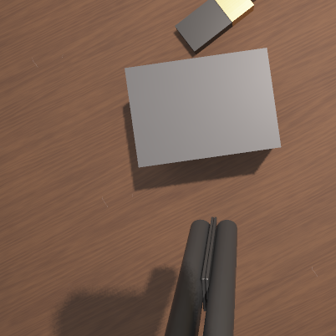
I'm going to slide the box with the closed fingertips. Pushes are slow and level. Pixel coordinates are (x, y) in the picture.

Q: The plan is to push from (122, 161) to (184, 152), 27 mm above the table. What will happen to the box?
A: It slides, and turns counterclockwise by about 15° (seen from above).
